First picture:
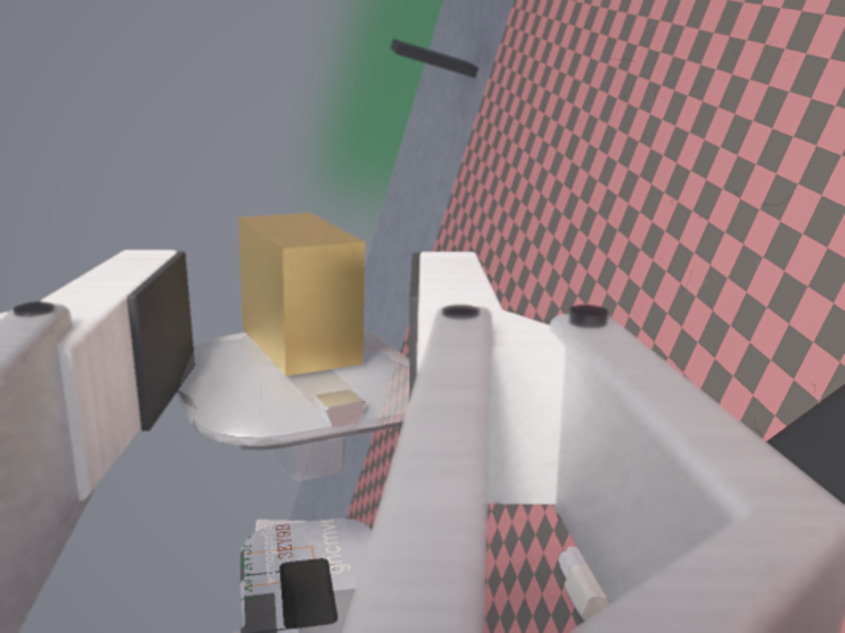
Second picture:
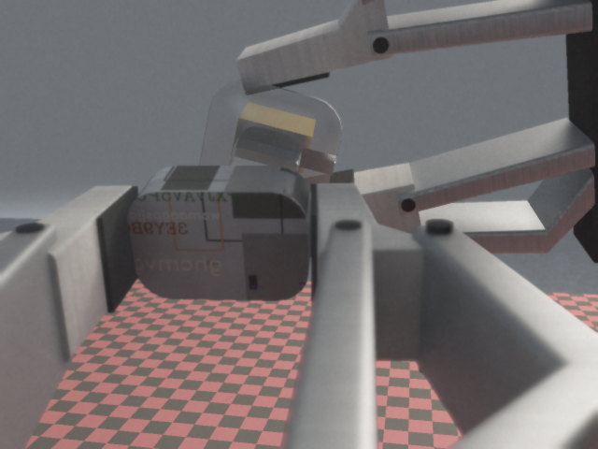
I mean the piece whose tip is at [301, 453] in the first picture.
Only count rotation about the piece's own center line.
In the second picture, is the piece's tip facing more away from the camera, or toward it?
Toward
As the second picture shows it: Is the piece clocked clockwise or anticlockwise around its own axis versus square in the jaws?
Clockwise
